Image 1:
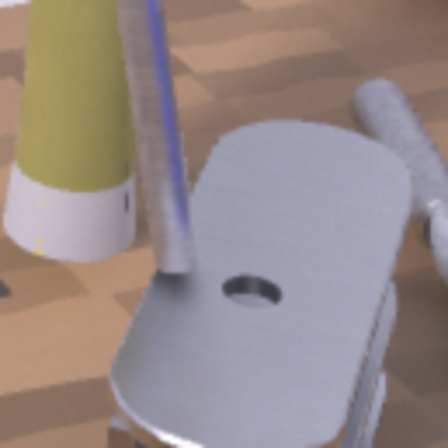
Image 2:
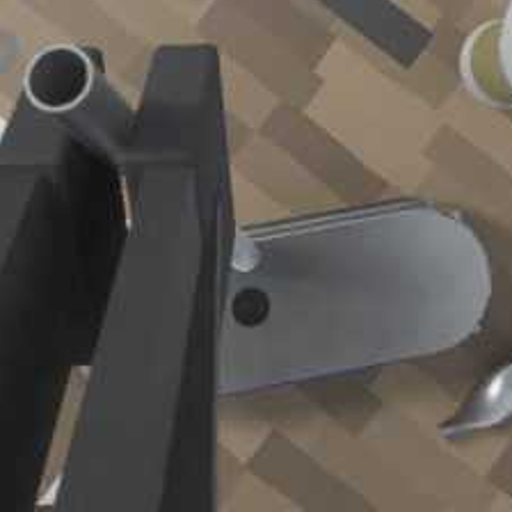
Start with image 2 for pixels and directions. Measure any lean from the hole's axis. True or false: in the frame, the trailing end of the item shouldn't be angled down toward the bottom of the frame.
False
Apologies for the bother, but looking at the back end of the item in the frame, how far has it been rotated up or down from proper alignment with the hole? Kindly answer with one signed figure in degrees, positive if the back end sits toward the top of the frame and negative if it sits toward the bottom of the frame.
+12°
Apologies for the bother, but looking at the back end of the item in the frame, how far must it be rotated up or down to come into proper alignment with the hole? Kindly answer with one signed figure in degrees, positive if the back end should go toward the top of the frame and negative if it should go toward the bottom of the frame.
-12°
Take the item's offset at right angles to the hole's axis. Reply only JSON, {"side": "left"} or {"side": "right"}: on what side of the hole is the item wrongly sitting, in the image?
{"side": "left"}
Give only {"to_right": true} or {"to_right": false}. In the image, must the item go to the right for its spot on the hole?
{"to_right": true}
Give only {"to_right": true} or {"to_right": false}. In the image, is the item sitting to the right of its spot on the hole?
{"to_right": false}
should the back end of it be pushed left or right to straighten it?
right
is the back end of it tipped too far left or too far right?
left
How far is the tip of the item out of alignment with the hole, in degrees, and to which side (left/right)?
2 degrees, right
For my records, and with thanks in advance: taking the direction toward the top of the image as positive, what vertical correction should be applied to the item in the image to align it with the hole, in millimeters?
-8.8 mm
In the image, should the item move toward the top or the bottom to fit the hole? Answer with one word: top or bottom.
bottom
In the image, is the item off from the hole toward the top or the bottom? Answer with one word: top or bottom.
top
